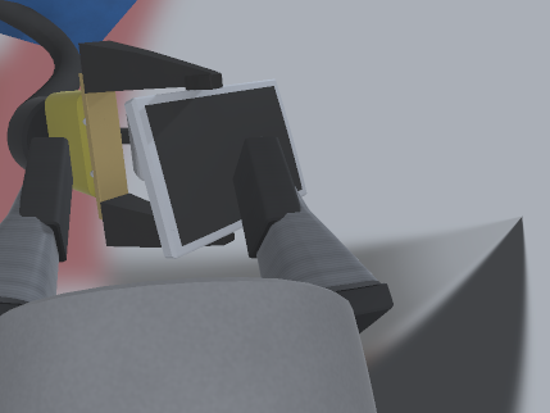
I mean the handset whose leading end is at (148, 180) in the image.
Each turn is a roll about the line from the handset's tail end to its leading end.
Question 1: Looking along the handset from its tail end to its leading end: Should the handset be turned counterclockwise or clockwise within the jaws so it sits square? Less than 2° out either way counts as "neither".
Counterclockwise

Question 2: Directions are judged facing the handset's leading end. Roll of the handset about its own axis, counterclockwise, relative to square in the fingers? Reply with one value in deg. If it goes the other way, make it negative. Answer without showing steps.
16

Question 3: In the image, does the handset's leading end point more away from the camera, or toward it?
Toward
